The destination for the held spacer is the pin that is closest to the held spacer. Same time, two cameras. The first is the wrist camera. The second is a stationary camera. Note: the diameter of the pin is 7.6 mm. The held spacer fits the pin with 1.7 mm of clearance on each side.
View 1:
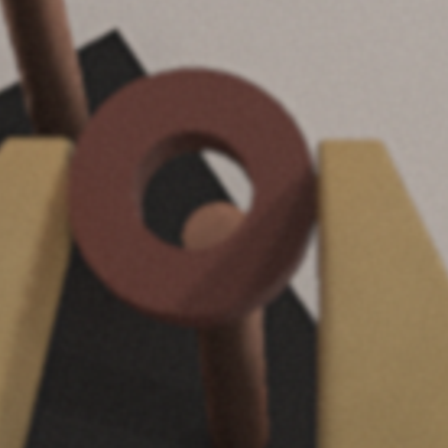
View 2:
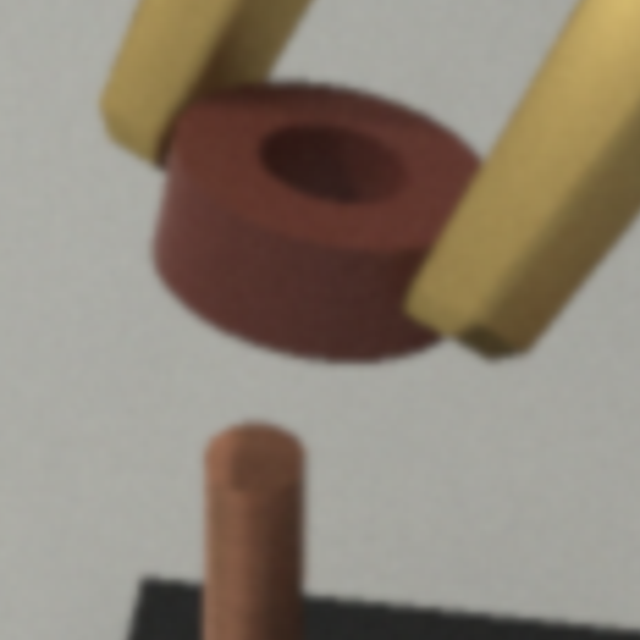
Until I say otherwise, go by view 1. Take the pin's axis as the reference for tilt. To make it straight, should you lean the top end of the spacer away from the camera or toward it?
away

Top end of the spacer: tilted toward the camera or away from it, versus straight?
Toward

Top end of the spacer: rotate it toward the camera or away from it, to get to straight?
Away

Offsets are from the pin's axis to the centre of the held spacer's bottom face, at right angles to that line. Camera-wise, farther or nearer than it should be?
Nearer

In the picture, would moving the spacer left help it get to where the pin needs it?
No
